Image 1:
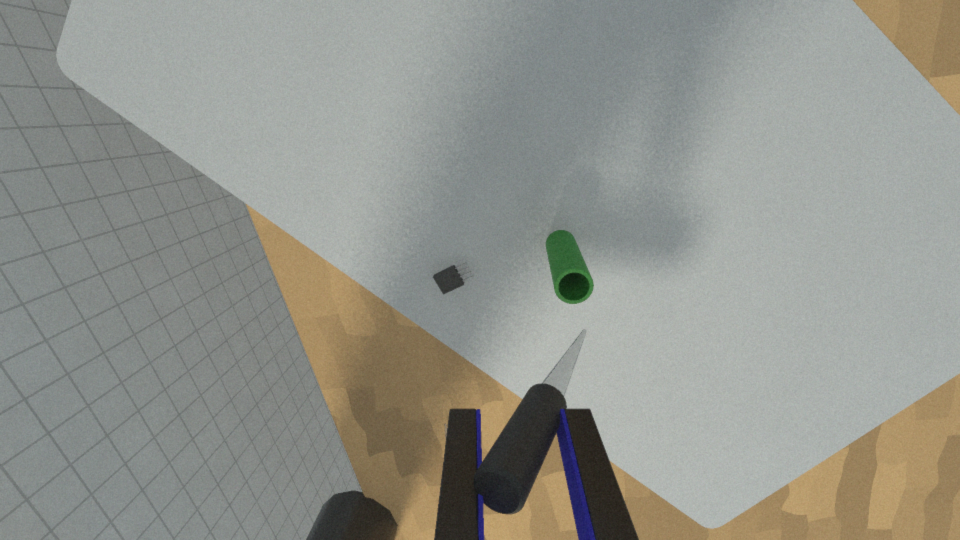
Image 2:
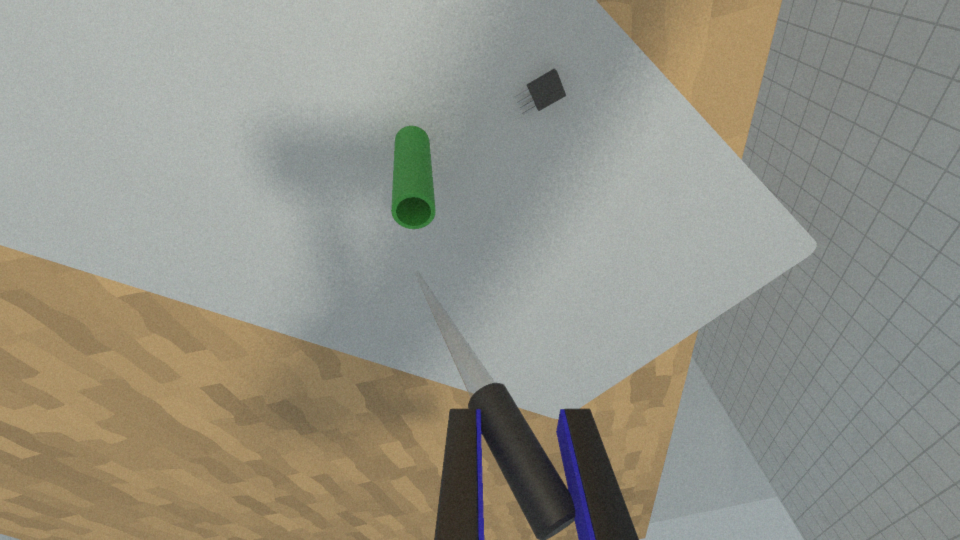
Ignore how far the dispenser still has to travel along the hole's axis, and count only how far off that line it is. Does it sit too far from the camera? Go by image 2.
No.
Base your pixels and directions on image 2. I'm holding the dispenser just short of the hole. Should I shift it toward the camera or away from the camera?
I should shift it away from the camera.
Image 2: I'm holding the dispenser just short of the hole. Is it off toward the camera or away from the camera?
It's off toward the camera.
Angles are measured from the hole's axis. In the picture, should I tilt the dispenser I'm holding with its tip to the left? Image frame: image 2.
No
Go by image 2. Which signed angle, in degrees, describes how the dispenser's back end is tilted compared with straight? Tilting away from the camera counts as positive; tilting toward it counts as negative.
+3.1°
